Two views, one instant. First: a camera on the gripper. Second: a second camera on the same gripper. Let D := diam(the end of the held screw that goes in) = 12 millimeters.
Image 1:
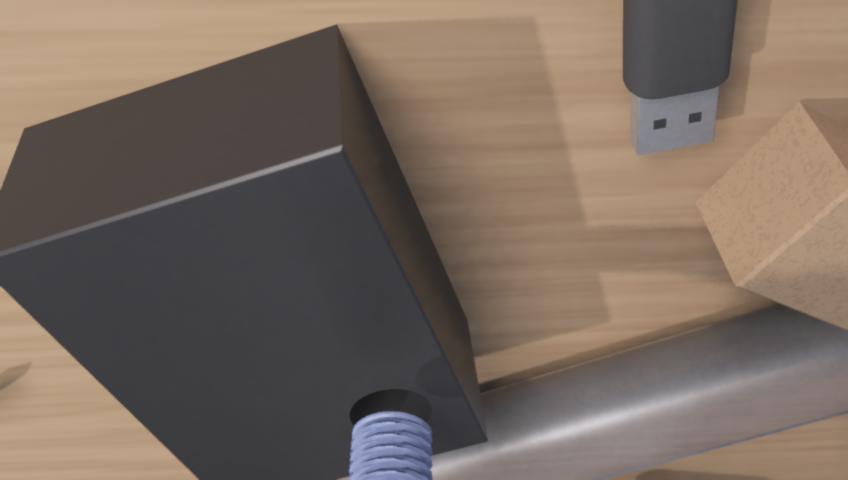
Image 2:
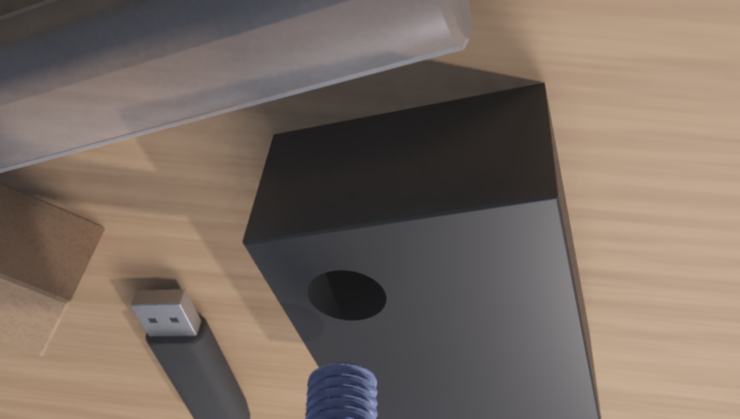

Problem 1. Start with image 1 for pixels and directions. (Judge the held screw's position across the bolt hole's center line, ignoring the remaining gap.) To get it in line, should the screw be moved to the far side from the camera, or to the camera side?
To the far side from the camera, 10 mm.

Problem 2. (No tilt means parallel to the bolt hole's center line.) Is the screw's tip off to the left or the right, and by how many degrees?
The right, 5°

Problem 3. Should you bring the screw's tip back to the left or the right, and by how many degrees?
The left, 5°
